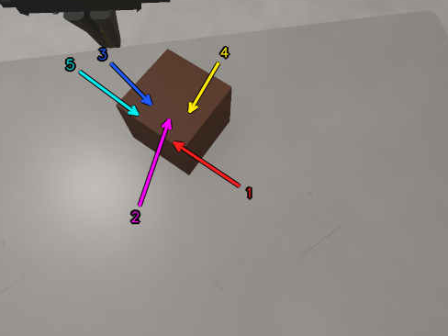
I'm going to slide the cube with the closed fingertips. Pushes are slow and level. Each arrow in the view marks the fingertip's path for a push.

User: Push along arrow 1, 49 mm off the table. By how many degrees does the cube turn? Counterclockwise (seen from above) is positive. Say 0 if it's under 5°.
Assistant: -18
